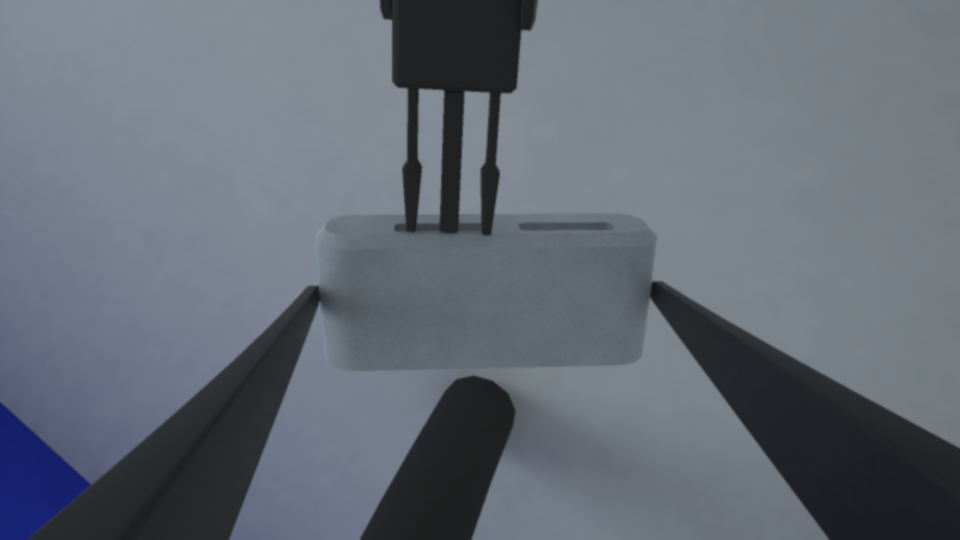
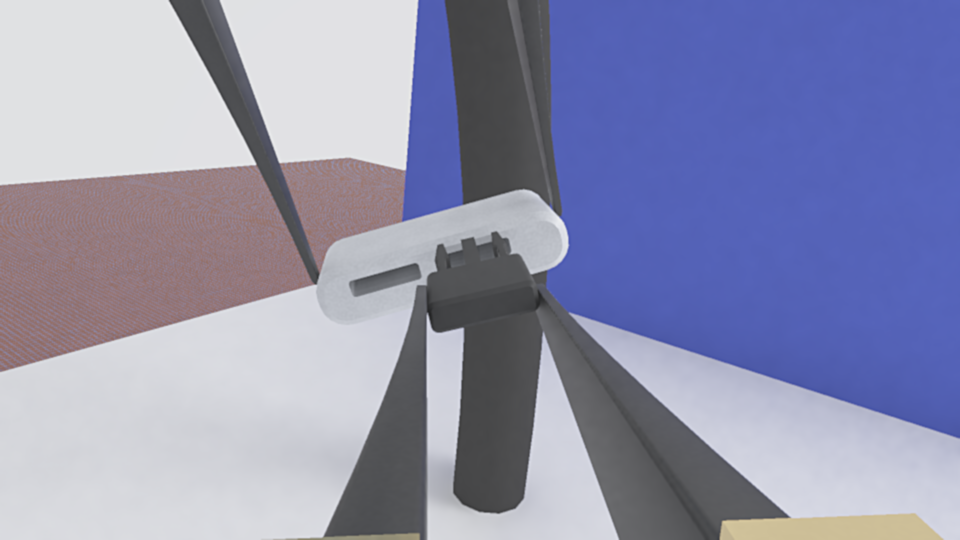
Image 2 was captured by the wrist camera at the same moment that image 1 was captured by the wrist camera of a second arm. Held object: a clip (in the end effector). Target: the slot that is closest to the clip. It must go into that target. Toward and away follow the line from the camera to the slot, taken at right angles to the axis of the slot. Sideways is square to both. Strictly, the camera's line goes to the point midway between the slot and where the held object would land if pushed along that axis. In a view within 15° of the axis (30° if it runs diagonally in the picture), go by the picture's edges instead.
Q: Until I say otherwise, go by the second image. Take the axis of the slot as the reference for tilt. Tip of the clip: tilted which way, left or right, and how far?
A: 2° to the right
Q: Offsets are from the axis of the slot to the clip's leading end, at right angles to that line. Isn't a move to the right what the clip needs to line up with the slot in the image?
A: Yes
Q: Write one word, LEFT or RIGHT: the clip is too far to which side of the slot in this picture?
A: LEFT
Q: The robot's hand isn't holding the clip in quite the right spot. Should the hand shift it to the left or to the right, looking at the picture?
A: It should shift it to the right.
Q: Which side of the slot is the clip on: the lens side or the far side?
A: the lens side
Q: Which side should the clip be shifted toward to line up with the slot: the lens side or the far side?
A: the far side
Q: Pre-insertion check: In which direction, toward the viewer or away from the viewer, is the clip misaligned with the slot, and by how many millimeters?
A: Toward the viewer, 4 mm
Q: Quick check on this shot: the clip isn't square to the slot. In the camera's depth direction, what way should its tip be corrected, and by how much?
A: Toward the camera, 3°
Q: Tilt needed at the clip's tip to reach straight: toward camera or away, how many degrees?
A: Toward, 3°
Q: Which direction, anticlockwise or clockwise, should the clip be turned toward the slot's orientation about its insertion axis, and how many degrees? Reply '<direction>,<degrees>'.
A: anticlockwise,2
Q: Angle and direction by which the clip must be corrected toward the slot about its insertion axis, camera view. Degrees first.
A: 2° counterclockwise
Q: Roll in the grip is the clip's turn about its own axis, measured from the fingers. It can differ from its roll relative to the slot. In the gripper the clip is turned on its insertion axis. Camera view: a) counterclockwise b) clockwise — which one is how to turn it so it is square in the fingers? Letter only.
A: b
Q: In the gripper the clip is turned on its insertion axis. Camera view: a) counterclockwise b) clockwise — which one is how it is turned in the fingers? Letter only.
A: a
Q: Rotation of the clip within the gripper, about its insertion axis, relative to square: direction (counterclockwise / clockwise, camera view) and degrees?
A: counterclockwise, 13°
